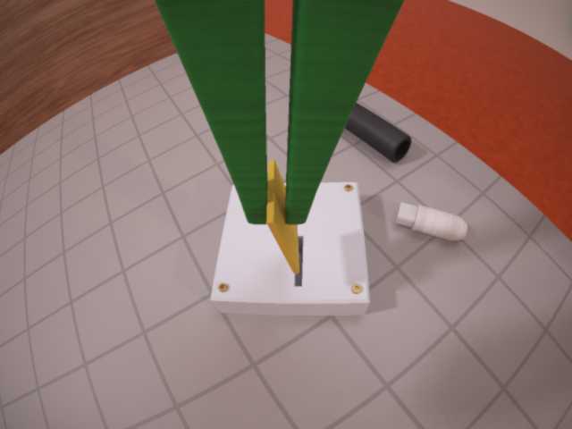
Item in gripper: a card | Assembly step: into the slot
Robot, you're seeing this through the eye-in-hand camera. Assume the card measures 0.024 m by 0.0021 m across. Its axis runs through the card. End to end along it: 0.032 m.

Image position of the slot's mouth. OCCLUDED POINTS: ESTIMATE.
(299, 259)
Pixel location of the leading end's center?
(295, 244)
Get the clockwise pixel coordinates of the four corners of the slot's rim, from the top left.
(296, 235), (303, 235), (302, 286), (294, 286)
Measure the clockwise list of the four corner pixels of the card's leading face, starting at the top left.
(292, 218), (297, 217), (299, 273), (293, 273)
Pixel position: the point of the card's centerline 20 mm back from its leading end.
(281, 212)
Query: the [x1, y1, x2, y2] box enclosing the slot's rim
[294, 235, 303, 286]
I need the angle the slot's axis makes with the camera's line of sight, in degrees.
28
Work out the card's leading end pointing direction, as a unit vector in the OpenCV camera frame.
[0.25, 0.58, 0.78]
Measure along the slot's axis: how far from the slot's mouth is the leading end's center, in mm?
20.8 mm
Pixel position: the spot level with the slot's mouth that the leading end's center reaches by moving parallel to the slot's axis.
(298, 269)
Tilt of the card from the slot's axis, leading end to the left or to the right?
Right
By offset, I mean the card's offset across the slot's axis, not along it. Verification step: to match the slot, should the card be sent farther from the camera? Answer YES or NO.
YES
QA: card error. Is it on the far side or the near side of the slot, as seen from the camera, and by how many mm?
Near side, 4.6 mm
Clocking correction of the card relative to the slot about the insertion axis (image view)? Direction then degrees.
CW 4 deg
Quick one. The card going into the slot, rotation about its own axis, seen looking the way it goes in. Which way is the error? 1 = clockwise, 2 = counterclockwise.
2
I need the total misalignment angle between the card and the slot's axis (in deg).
9
